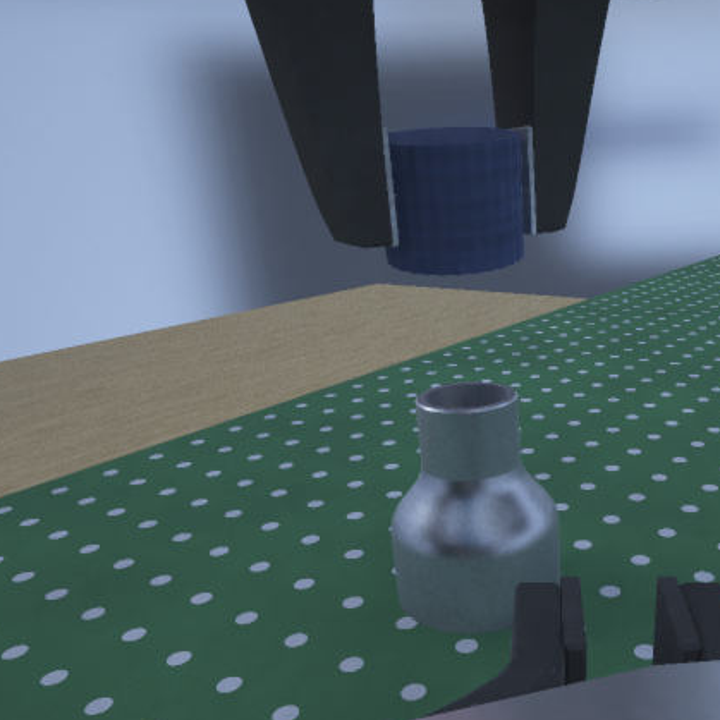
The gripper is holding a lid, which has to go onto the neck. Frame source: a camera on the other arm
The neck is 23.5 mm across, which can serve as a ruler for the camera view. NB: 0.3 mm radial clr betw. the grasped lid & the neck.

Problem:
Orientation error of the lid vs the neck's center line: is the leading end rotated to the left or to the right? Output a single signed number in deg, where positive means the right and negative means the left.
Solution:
0

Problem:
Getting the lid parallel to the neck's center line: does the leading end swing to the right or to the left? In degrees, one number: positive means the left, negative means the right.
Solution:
0

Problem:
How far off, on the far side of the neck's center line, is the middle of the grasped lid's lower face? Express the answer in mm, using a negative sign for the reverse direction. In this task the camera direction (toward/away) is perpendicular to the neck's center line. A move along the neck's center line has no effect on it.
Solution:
-0.1

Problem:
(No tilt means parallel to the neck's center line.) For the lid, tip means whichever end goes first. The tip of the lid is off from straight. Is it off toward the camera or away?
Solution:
away

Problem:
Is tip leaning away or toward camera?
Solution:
away

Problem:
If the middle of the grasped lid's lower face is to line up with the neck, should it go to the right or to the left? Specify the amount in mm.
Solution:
Right, 0.2 mm

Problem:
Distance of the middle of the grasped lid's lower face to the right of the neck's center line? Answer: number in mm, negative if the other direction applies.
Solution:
-0.2

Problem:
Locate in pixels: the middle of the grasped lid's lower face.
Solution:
(455, 255)

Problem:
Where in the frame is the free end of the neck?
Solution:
(466, 395)

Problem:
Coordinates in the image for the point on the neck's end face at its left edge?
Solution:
(417, 398)

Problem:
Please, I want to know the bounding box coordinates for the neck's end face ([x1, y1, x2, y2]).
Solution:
[417, 381, 515, 410]

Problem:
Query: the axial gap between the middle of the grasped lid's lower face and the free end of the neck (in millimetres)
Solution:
31.2 mm

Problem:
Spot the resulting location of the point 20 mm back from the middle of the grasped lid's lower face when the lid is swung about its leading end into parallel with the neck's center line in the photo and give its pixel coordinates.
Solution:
(448, 155)

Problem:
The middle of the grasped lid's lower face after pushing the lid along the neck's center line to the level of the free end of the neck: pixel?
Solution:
(465, 395)
